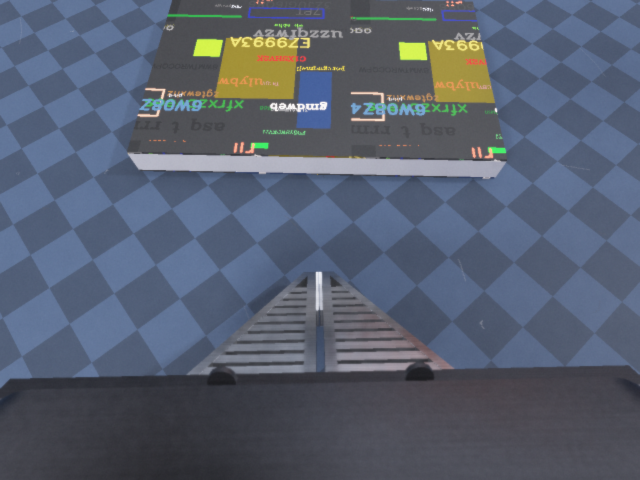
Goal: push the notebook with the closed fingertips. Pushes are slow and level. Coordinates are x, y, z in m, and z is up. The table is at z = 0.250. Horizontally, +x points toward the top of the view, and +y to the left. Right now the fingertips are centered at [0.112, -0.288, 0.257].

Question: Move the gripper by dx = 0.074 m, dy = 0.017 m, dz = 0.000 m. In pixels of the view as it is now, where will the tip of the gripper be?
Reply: [275, 107]

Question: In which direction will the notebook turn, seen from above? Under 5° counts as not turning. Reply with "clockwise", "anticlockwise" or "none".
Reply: clockwise

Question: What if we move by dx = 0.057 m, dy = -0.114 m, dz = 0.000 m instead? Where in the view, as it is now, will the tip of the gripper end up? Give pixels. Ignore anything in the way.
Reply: [614, 139]

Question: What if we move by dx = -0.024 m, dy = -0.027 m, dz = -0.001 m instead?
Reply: [410, 358]

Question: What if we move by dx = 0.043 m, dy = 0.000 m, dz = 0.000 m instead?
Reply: [318, 169]
